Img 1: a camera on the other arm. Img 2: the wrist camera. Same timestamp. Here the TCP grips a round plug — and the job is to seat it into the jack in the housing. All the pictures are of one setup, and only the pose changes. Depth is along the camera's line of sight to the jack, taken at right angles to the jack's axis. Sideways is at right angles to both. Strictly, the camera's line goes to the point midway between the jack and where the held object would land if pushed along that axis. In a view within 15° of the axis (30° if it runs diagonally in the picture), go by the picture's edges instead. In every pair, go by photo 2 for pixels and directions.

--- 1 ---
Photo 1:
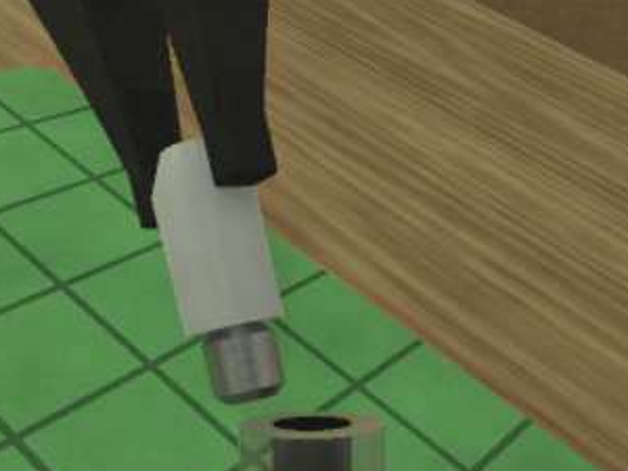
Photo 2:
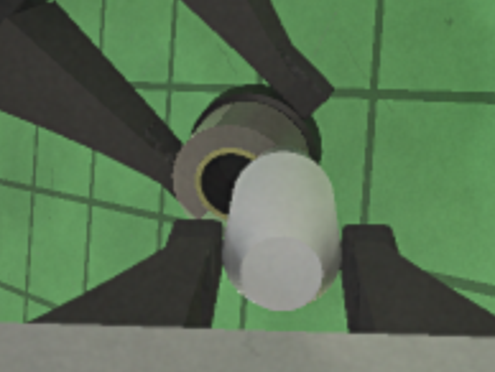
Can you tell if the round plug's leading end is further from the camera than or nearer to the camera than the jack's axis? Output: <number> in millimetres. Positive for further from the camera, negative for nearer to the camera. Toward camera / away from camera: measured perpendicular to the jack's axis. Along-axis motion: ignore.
-9
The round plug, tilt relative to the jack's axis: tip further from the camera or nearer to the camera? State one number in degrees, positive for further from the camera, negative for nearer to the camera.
10
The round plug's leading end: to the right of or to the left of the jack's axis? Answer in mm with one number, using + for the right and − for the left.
8
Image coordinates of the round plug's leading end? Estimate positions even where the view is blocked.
(284, 176)

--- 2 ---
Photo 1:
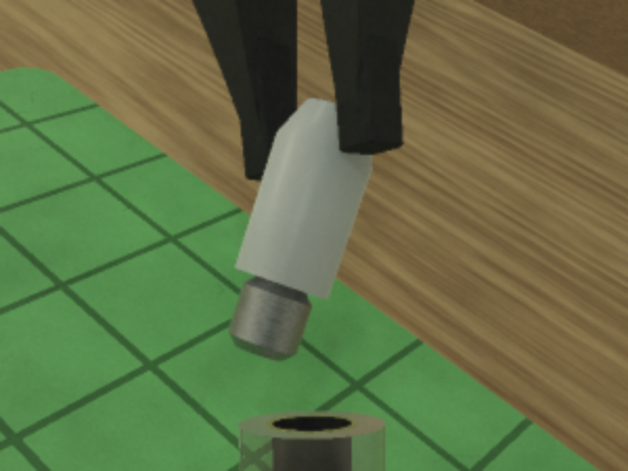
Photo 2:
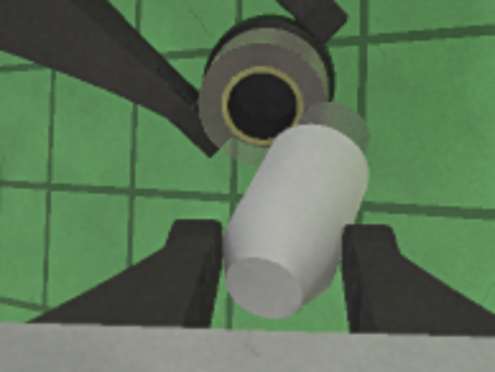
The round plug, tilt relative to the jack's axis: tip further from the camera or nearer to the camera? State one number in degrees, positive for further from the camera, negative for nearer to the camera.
-16
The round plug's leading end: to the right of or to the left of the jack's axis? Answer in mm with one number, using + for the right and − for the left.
15
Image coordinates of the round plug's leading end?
(336, 127)
